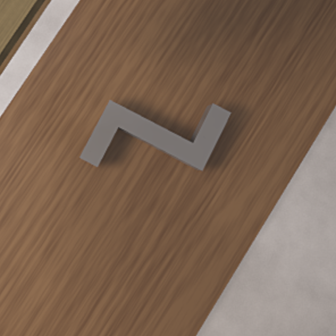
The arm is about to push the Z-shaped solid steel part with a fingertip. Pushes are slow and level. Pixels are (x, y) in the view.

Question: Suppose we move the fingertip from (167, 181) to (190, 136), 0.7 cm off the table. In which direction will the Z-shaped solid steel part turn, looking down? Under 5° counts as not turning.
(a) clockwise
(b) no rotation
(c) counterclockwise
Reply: c
